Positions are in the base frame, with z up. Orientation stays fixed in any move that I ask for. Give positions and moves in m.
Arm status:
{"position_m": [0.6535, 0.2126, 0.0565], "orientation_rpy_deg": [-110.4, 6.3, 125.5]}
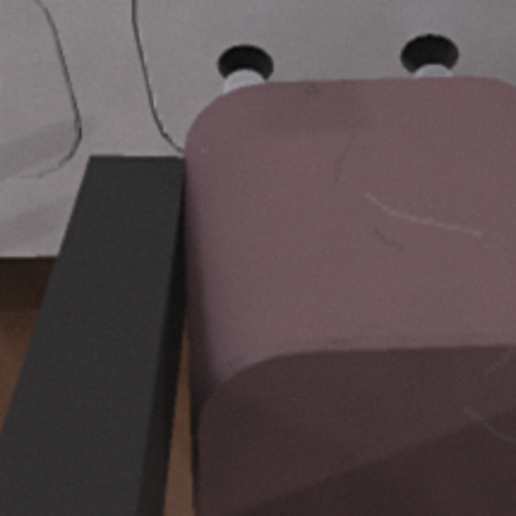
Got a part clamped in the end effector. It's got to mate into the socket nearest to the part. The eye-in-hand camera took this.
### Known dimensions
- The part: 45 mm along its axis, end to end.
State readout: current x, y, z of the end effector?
[0.6535, 0.2126, 0.0565]
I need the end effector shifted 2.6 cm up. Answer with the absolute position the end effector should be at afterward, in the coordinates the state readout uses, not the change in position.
[0.6535, 0.2126, 0.0825]
